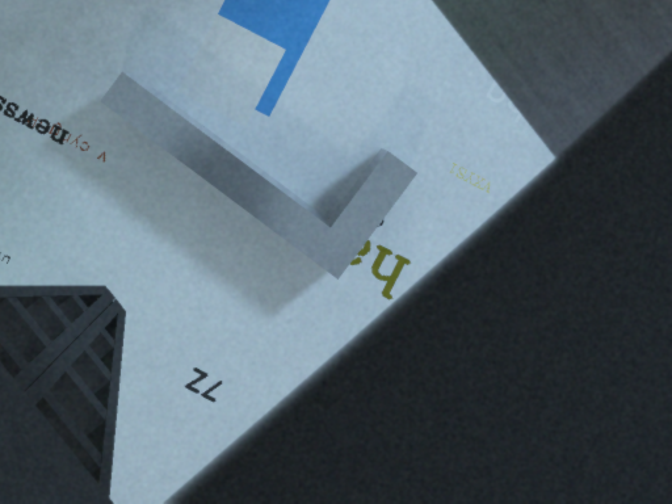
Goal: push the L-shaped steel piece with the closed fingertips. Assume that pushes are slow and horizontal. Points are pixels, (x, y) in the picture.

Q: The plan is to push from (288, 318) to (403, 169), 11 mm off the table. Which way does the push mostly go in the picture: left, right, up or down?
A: up

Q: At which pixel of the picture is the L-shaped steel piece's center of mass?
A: (266, 178)

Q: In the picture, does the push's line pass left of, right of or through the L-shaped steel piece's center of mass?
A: Right of it

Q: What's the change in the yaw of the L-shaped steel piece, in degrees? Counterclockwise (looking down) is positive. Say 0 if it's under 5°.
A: 38
